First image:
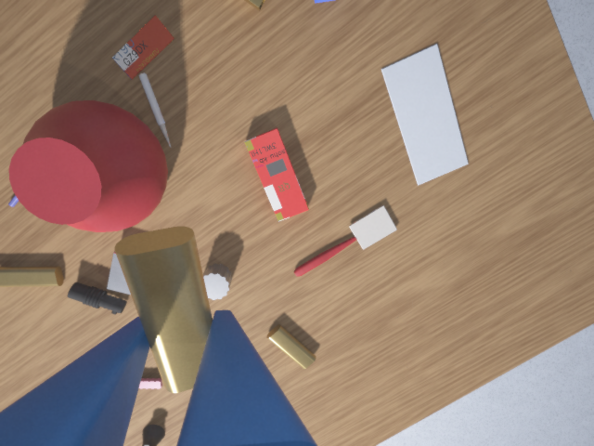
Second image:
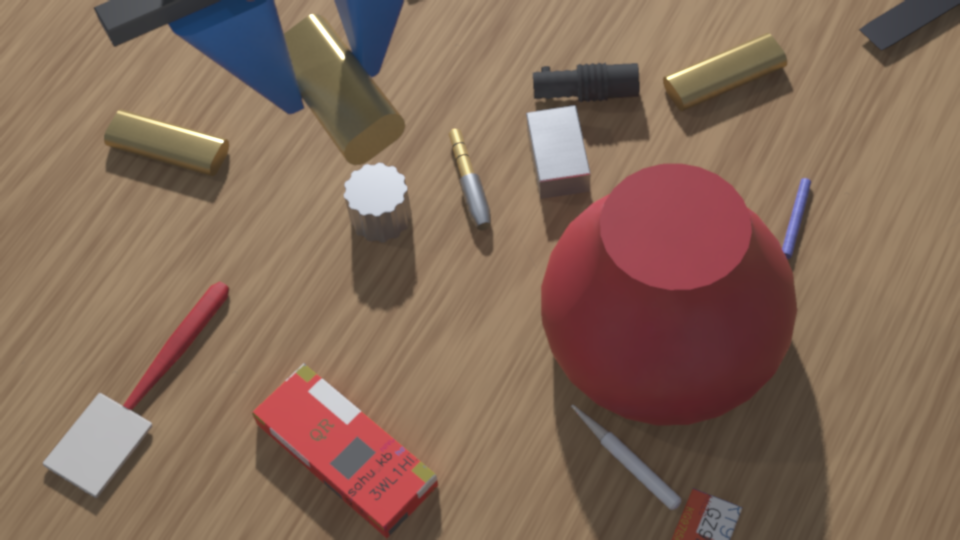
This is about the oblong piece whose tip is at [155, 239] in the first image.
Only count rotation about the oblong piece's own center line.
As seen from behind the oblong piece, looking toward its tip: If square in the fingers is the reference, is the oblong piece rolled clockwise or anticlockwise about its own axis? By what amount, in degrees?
clockwise, 16 degrees
